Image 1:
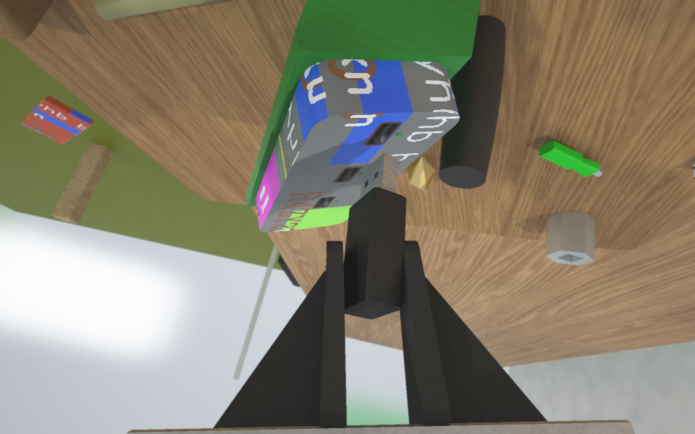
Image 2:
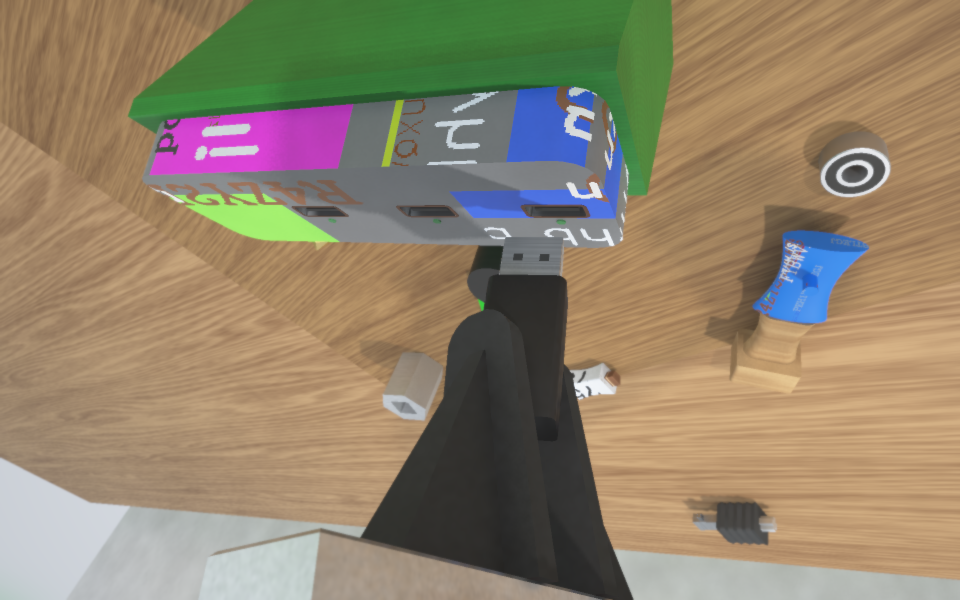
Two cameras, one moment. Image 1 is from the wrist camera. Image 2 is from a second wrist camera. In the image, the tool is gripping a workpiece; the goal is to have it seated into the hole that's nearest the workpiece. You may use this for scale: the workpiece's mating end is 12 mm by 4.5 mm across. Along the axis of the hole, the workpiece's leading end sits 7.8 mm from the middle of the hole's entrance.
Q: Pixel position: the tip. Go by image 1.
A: (379, 164)
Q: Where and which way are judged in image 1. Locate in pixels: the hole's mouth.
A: (382, 134)
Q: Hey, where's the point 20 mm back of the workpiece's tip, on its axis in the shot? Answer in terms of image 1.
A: (375, 229)
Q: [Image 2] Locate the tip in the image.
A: (534, 243)
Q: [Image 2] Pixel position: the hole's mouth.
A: (555, 211)
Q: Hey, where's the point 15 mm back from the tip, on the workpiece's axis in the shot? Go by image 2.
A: (527, 301)
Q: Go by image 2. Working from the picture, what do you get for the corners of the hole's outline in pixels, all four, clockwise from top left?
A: (523, 206), (582, 206), (587, 216), (530, 216)
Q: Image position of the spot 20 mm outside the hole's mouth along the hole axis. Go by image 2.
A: (542, 302)
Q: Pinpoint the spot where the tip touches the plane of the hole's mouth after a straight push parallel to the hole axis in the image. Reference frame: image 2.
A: (539, 208)
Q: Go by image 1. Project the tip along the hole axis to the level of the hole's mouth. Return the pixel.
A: (373, 139)
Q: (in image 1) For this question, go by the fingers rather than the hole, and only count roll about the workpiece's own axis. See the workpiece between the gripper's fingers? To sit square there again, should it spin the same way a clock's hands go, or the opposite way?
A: It should spin the opposite way to a clock's hands, by 25°.
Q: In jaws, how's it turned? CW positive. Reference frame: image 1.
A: +25°
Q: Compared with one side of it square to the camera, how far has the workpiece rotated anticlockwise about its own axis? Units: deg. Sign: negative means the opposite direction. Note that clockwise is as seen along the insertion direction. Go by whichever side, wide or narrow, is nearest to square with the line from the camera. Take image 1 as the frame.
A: -29
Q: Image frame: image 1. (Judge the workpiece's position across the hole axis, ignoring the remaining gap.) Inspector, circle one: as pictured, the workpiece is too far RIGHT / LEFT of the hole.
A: Left
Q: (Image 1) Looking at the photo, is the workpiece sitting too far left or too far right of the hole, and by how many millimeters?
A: Too far left, 2.5 mm
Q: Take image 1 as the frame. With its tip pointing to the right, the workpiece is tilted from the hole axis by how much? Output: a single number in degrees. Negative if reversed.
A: 14
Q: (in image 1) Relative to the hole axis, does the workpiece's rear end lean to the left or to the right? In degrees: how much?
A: 14° left
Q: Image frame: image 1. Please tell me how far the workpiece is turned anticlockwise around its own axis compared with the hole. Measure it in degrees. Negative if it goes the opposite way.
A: -9
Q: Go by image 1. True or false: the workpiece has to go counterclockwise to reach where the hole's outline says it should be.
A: True.
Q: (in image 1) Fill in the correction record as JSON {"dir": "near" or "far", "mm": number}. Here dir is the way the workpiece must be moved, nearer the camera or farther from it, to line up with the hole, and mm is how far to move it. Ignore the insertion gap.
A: {"dir": "near", "mm": 2.2}
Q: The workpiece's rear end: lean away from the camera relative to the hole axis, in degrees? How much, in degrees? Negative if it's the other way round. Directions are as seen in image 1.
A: -17
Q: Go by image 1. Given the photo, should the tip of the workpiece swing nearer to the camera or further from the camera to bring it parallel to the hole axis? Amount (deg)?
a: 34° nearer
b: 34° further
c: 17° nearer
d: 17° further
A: c
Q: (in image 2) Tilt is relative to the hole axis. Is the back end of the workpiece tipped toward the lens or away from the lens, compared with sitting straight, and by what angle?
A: Toward the lens, 21°
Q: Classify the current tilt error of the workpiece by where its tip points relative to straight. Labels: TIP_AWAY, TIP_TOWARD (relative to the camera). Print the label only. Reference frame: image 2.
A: TIP_AWAY
